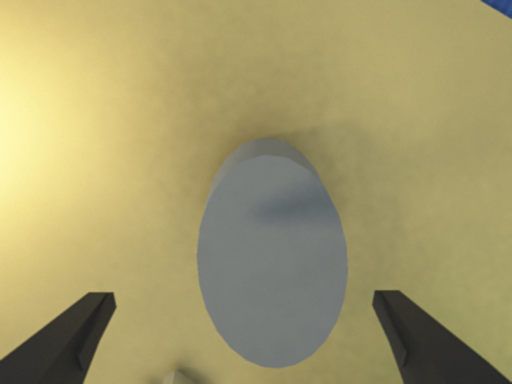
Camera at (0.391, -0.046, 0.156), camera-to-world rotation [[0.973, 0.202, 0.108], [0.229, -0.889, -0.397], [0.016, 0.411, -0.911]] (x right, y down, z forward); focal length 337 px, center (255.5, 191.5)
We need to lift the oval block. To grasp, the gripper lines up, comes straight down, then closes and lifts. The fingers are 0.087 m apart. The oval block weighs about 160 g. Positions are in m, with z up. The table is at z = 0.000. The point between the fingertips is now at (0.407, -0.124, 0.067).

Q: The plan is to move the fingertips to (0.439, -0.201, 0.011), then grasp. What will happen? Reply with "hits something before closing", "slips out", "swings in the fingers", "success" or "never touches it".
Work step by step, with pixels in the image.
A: Open fingertips: (196, 341) and (343, 339)
Their height above the table: 0.011 m
Way in: clear.
The fingers overlap it by 0.016 m from their tips.
They meet a corner or a slope.
That's too steep for friction to hold.
Answer: slips out

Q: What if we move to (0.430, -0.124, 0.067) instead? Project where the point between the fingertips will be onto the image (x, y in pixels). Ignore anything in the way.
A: (309, 309)

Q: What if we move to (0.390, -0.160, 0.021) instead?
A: (196, 283)
